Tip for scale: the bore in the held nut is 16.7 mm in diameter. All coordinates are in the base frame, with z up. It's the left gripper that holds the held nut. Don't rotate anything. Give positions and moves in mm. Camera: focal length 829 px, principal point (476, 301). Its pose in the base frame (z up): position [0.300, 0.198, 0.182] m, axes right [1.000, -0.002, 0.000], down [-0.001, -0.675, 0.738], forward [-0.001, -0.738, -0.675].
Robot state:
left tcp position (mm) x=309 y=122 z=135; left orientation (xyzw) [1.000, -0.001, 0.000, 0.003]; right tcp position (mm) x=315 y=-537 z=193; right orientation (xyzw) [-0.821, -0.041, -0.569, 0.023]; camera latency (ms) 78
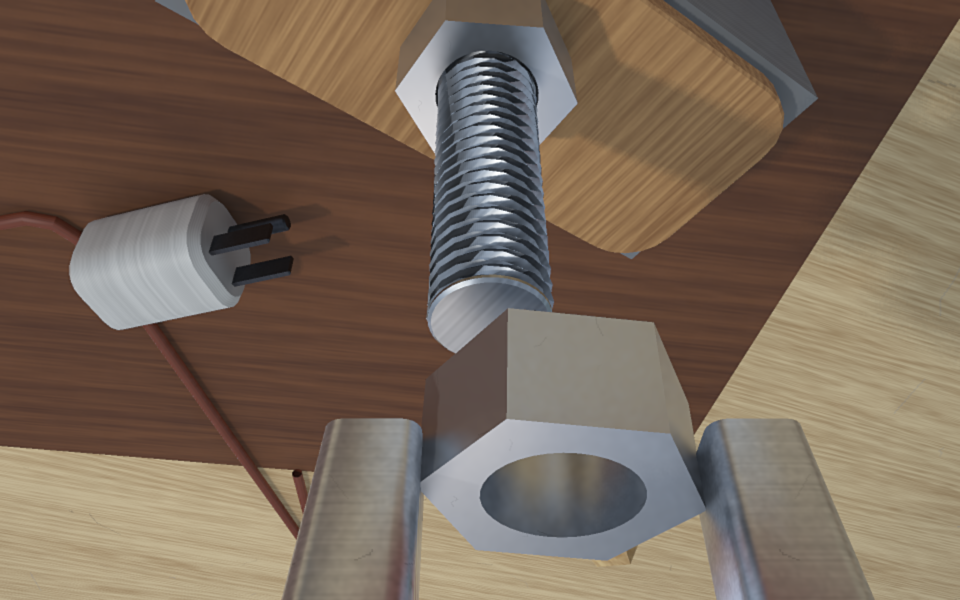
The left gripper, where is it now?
x=309 y=122 z=135

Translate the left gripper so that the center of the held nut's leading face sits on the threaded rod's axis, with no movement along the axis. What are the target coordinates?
x=302 y=120 z=135
